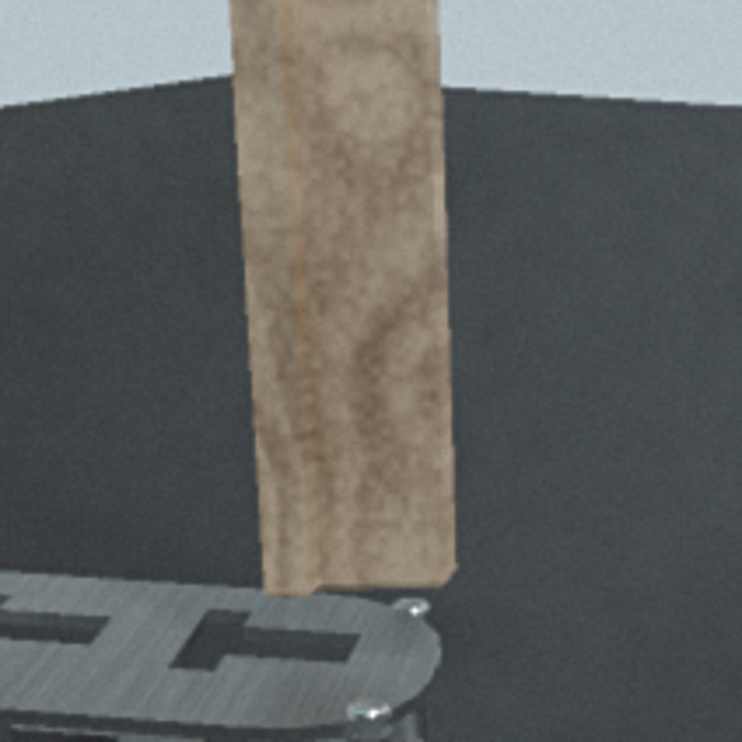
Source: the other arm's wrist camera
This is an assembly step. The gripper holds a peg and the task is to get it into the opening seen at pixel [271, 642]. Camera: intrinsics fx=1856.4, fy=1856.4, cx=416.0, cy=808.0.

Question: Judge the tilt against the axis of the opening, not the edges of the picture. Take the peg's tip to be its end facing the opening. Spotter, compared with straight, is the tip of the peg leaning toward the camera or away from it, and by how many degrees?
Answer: Toward the camera, 9°
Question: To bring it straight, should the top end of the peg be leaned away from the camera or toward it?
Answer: Lean it 9 degrees toward the camera.
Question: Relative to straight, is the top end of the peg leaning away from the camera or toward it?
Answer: It leans 9 degrees away from the camera.
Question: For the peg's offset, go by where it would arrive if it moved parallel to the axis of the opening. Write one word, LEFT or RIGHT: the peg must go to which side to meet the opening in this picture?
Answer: LEFT
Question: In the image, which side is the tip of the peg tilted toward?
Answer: Right
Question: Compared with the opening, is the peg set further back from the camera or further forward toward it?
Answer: Further forward
